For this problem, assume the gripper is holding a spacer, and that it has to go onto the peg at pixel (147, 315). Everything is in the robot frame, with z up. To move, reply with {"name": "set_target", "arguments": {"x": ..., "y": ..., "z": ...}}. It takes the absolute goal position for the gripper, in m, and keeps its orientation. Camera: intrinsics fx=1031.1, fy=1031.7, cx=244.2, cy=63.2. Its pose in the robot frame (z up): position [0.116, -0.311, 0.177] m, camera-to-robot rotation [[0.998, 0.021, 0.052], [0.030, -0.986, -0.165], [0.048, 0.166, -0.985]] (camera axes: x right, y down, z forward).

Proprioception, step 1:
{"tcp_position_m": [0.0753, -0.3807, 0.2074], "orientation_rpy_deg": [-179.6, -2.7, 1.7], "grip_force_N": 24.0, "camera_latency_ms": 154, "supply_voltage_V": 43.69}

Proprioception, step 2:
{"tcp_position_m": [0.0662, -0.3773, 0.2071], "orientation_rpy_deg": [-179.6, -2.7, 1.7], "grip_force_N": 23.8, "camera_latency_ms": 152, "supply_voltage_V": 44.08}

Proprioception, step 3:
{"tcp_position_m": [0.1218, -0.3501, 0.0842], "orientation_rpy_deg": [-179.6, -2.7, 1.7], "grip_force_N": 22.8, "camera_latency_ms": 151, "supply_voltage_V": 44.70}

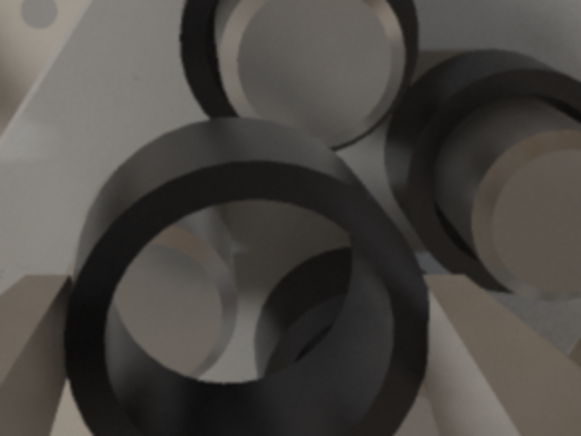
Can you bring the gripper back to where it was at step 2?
{"name": "set_target", "arguments": {"x": 0.0662, "y": -0.3773, "z": 0.2071}}
